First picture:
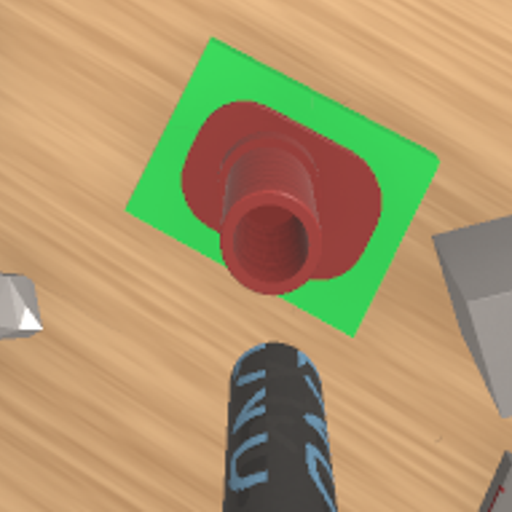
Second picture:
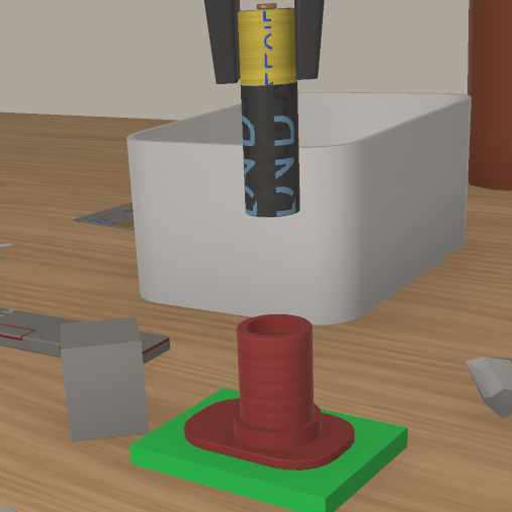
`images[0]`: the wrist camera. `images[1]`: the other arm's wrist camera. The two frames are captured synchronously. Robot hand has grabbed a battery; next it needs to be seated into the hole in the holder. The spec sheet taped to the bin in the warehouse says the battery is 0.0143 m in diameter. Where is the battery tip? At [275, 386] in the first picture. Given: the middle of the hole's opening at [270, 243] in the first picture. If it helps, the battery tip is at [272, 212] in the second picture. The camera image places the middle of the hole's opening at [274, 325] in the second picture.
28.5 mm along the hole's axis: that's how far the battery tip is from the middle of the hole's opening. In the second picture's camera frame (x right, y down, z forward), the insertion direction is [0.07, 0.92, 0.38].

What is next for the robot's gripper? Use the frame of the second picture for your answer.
Swing the battery's rear end 2 degrees toward the viewer, pivoting on its tip. Move the battery 0.6 mm to the left and 8.2 mm toward the viewer. Then slide it straight in.
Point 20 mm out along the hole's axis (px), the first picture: [272, 301]
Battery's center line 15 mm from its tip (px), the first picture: [278, 468]
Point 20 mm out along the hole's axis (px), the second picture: [271, 252]
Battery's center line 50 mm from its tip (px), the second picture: [266, 9]
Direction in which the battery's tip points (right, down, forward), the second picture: [0.06, 0.94, 0.35]
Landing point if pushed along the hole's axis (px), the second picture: [276, 315]
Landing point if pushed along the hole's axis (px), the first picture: [271, 286]
